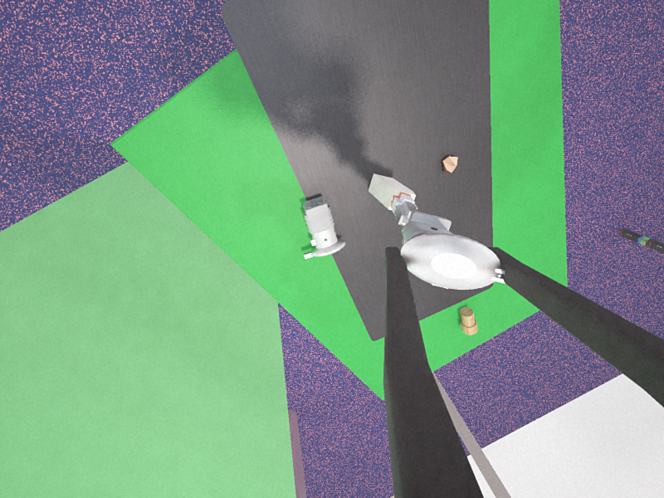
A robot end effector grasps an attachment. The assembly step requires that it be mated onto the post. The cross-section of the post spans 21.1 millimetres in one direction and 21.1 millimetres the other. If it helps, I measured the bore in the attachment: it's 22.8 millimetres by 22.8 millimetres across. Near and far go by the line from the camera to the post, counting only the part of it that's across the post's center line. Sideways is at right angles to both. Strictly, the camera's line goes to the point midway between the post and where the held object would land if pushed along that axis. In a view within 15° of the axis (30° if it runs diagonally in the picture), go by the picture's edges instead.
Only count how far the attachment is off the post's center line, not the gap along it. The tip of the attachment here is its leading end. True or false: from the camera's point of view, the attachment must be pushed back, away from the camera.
True

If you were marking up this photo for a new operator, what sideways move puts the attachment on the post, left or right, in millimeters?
Left, 6.8 mm

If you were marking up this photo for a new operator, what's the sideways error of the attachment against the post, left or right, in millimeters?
Right, 6.8 mm

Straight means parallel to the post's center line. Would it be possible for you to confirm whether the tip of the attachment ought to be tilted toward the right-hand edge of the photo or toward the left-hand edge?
It ought to be tilted toward the right-hand edge.

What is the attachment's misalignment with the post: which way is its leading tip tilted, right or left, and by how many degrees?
Left, 4 degrees

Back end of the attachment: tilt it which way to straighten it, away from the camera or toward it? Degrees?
Away from the camera, 8°

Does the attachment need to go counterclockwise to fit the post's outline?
No

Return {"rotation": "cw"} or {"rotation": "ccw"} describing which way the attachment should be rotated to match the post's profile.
{"rotation": "cw"}

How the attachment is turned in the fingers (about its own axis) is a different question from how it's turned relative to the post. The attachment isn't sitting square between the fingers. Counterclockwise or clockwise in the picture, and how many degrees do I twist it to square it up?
Counterclockwise, 12°
